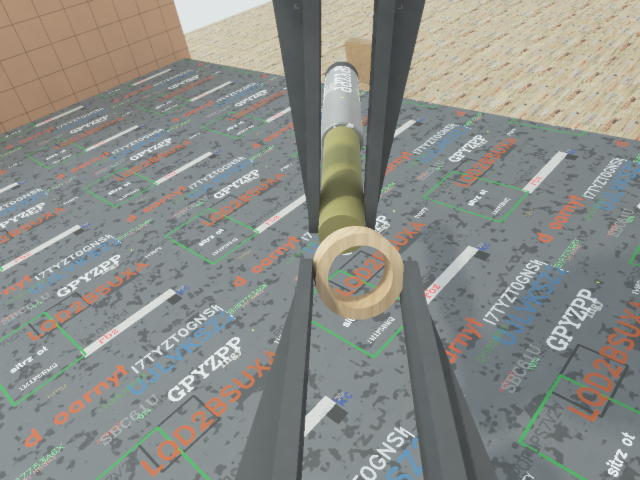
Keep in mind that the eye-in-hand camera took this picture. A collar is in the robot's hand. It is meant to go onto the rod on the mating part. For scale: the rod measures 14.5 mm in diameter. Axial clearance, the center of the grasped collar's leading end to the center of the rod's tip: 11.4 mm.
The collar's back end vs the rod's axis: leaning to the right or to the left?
Right
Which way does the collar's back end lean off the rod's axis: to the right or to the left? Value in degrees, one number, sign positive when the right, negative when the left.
+9
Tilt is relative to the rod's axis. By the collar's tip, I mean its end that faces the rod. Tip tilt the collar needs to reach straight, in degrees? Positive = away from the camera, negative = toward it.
-22°
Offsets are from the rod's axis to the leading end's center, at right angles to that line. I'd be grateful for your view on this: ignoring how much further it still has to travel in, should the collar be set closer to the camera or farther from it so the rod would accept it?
closer
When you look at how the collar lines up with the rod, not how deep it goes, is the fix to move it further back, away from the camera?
No
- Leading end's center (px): [354, 267]
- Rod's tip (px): [342, 235]
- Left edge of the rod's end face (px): [318, 235]
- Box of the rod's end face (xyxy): [318, 215, 366, 253]
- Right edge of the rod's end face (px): [366, 234]
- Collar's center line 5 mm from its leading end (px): [357, 272]
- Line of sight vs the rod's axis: 35°
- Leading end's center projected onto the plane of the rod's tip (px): [353, 243]
